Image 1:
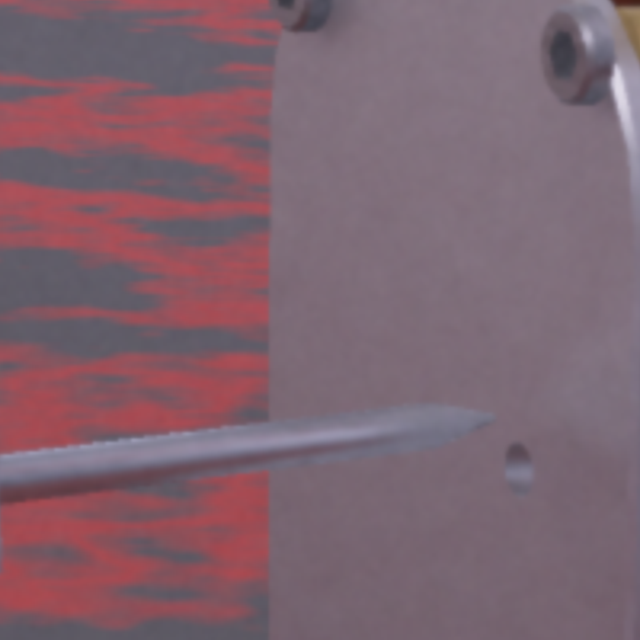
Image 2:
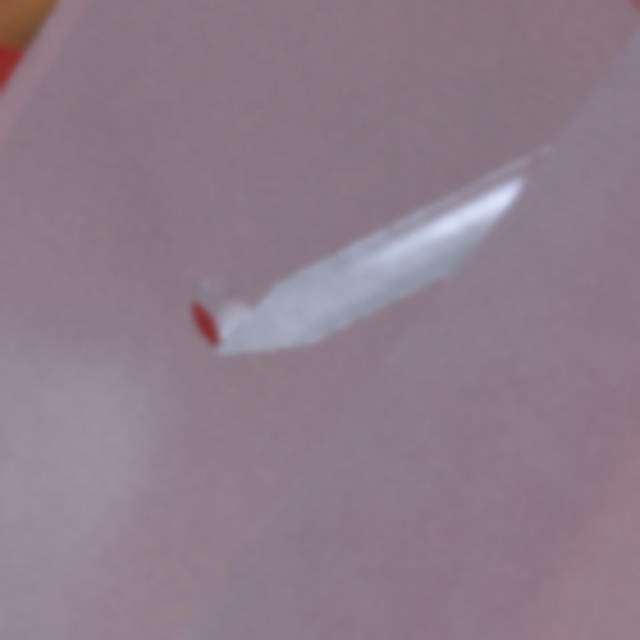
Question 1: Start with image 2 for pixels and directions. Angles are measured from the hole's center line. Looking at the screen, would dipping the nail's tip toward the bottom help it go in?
Yes
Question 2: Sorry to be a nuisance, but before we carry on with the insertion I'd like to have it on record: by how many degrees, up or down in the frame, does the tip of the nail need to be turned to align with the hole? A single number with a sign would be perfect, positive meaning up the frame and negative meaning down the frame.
-1.6°
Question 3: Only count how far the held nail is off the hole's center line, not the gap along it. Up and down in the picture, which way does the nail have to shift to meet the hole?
Up
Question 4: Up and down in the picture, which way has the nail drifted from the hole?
Down
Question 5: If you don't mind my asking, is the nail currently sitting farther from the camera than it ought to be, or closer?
closer
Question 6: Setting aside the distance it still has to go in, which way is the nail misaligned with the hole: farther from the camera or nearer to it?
Nearer
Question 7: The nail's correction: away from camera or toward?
Away from the camera.
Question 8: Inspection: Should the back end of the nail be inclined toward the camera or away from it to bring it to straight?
The back end should be inclined 3.6° toward the camera.
